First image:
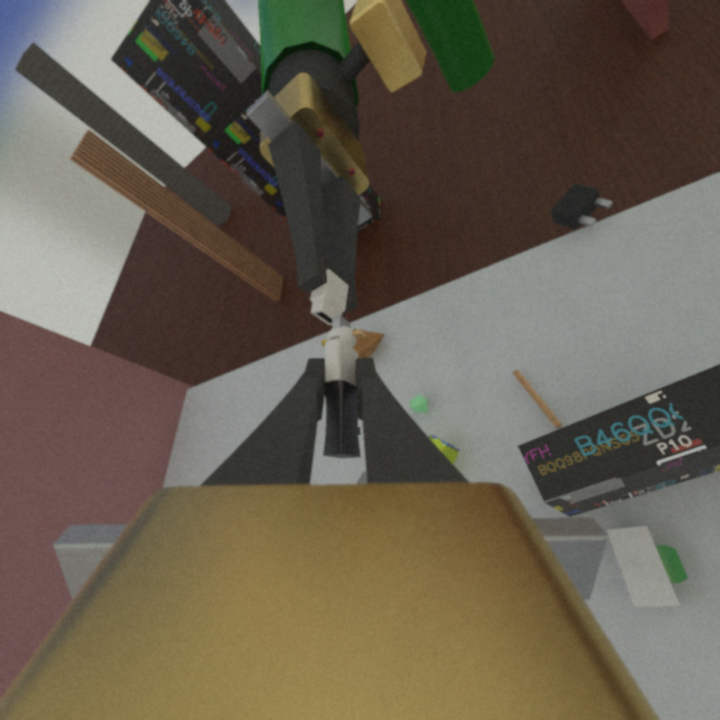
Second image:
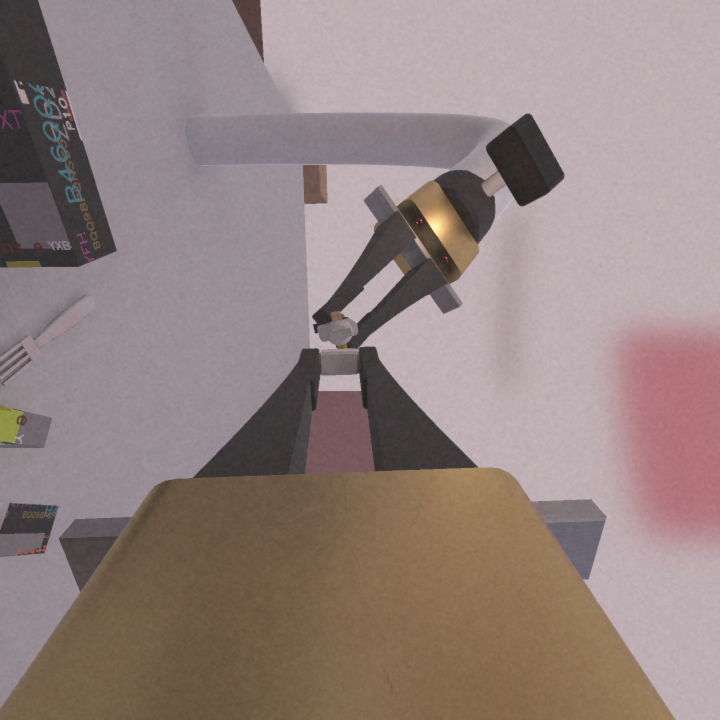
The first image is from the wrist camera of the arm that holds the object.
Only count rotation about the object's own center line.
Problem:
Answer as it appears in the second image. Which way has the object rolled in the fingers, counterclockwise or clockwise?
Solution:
Clockwise
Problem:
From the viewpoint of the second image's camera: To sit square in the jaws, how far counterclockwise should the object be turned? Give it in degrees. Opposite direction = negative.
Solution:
27
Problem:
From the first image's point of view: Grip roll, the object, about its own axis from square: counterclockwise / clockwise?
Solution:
Counterclockwise
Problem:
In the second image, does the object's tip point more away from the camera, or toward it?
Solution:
Toward
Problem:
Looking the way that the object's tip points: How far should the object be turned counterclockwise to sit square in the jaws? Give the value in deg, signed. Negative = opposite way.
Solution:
-27
